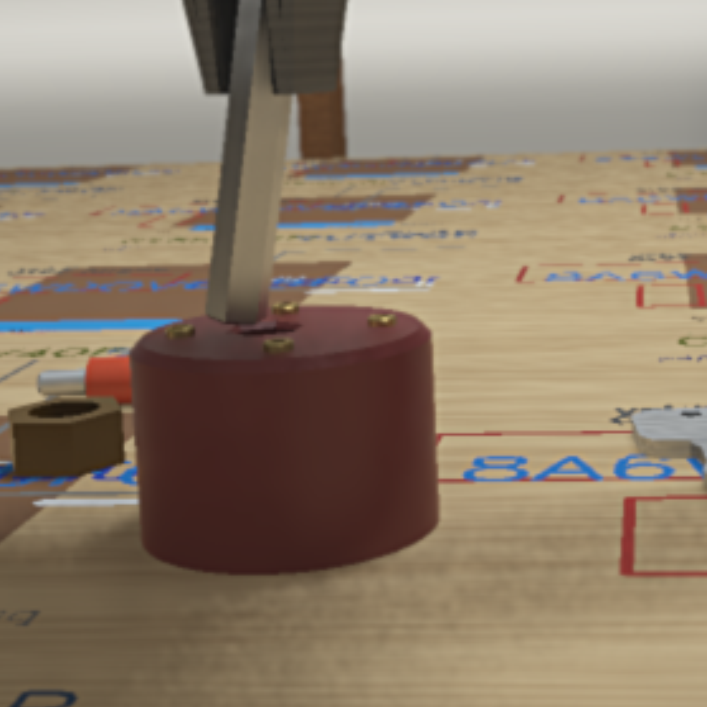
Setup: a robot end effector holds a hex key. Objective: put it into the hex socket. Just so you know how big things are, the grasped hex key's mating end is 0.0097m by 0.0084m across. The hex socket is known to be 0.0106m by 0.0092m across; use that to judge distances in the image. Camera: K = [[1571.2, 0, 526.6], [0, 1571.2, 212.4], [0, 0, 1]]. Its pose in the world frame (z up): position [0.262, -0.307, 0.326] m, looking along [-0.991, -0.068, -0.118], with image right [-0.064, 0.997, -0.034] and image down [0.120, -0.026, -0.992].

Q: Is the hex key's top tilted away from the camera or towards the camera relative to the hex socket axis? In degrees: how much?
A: 5° towards
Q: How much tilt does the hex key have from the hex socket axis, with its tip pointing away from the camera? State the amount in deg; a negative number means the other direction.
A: 5
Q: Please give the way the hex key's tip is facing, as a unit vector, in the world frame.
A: [-0.04, -0.18, -0.98]
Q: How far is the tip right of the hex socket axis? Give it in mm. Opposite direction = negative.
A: -4.4
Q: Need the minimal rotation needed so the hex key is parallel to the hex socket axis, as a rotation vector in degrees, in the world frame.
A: [10, -2, 0]
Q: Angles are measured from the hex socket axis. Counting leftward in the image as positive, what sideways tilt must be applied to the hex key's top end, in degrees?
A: 9°
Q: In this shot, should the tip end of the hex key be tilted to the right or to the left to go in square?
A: It should be tilted to the right.
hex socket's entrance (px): (264, 328)
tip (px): (235, 318)
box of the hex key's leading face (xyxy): [209, 312, 261, 325]
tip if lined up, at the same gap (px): (263, 313)
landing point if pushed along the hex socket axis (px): (236, 334)
